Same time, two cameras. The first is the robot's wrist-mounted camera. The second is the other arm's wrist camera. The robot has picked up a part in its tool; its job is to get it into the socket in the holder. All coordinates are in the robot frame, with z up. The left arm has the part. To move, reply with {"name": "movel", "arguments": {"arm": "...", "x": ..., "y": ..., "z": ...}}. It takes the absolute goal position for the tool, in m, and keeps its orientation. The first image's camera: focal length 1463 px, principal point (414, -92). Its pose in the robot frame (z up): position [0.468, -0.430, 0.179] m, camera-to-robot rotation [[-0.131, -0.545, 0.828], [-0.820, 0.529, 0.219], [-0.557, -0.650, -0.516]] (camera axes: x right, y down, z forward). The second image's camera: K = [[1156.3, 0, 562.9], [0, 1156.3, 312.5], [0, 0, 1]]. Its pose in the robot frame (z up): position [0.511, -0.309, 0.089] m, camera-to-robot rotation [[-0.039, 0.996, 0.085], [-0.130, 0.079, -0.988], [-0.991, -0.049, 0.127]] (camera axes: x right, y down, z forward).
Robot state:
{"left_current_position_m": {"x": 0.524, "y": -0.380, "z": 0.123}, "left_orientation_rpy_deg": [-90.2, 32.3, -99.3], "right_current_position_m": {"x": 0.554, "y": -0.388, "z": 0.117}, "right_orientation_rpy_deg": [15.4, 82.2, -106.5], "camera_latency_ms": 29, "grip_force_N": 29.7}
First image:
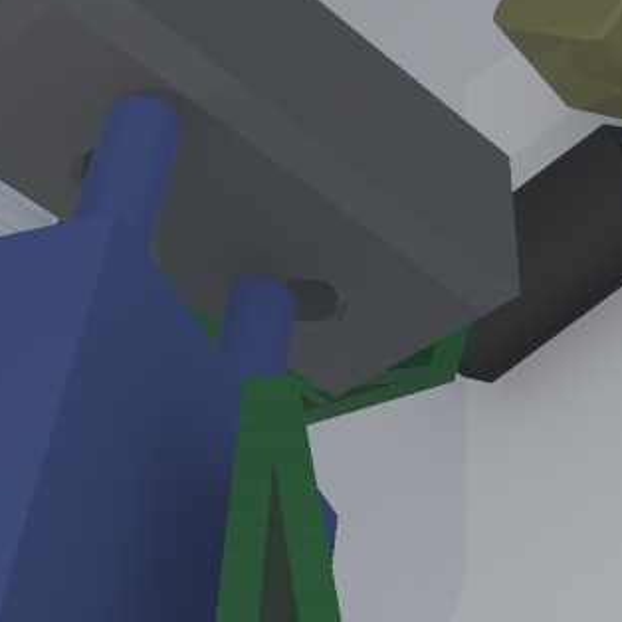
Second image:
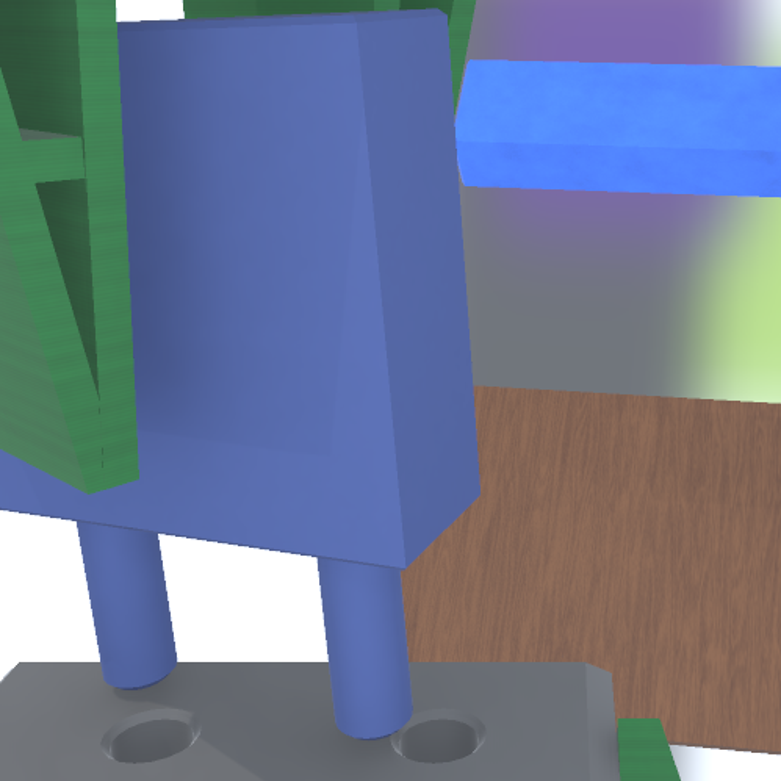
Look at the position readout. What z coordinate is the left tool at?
0.123 m
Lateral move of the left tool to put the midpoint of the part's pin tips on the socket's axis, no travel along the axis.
{"name": "movel", "arguments": {"arm": "left", "x": 0.524, "y": -0.377, "z": 0.119}}
